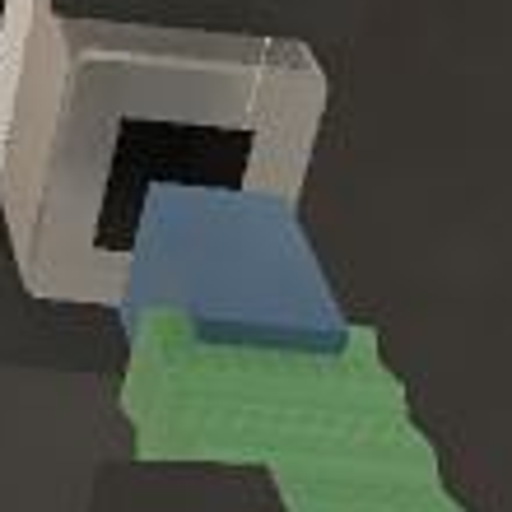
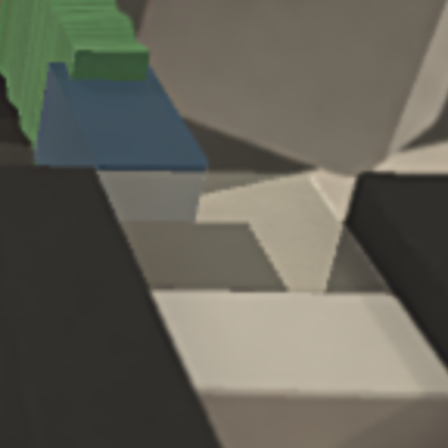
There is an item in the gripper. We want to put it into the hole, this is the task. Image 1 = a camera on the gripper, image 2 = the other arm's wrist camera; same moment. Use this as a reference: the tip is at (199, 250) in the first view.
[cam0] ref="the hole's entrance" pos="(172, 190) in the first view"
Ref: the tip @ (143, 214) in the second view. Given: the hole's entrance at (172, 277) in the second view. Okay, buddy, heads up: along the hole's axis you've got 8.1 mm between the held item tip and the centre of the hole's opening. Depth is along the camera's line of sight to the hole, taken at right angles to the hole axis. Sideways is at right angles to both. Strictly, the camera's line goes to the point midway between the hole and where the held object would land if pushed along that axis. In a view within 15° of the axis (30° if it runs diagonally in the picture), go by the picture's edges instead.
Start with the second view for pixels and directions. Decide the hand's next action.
It's lined up and straight, so guide it straight in.
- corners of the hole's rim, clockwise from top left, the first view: (121, 117), (256, 130), (222, 261), (91, 248)
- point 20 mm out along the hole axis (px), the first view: (236, 350)
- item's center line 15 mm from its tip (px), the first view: (251, 382)
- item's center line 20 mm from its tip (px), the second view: (80, 89)
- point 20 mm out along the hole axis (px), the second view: (104, 139)
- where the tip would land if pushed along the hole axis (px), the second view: (173, 275)
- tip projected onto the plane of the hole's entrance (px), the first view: (175, 190)
